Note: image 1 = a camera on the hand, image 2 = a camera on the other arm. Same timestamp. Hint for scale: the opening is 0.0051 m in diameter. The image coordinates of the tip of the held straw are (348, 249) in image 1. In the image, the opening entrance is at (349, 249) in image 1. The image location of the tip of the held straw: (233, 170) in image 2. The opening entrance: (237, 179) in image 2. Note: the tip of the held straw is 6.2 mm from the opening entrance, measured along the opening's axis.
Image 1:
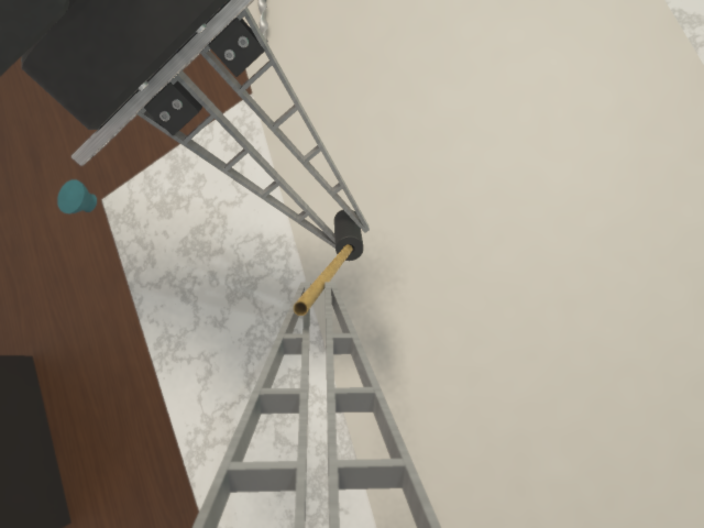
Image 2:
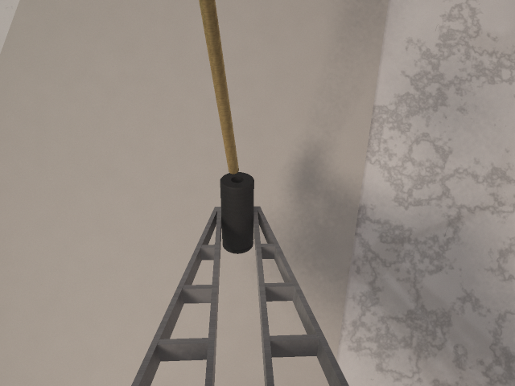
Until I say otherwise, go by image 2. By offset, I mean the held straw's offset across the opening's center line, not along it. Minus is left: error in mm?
-1.3 mm
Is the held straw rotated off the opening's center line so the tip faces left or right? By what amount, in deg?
5° right
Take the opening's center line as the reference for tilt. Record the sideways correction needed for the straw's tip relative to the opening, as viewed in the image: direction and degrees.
Left, 5°
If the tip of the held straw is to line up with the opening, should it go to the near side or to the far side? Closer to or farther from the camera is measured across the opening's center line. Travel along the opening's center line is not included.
Far side
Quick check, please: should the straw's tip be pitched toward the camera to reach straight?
Yes
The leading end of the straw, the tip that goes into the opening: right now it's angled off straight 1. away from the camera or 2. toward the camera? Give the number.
1
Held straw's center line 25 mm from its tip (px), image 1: (341, 257)
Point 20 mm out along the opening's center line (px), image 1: (351, 269)
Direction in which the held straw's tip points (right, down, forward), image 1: [0.11, -0.17, 0.98]
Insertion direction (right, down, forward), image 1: [-0.05, -0.49, 0.87]
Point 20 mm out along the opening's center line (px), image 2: (236, 133)
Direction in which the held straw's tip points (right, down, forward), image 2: [0.05, 0.60, 0.80]
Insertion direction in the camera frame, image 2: [-0.02, 0.85, 0.53]
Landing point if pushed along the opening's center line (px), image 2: (233, 183)
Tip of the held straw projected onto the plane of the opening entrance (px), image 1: (347, 243)
